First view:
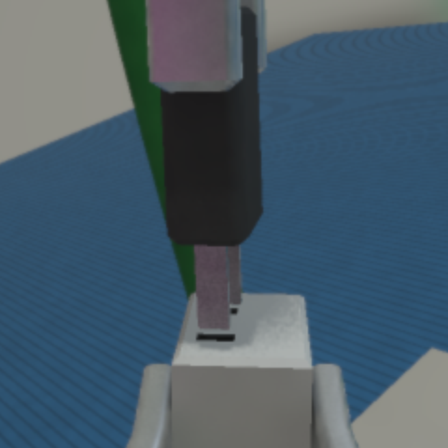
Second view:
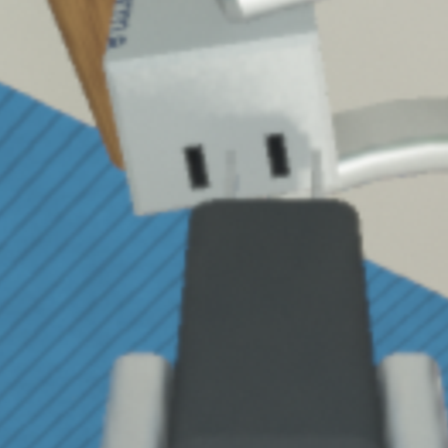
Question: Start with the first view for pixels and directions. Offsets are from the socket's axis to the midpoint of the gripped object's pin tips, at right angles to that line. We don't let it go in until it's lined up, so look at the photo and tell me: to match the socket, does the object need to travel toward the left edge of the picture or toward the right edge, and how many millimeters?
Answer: Toward the left edge, 1 mm

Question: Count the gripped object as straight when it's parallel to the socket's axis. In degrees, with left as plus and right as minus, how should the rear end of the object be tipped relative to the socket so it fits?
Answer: -2°

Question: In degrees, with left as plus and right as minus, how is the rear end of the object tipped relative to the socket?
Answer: +2°

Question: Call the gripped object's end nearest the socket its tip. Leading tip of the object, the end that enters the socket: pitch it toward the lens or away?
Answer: Away

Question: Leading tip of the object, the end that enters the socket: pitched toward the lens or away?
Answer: Toward the lens

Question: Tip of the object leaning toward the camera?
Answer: Yes

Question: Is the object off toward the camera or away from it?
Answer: toward

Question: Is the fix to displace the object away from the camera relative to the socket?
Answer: Yes

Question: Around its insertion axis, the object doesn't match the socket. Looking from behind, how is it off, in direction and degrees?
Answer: Clockwise by 8°

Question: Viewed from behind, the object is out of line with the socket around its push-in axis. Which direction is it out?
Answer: Clockwise
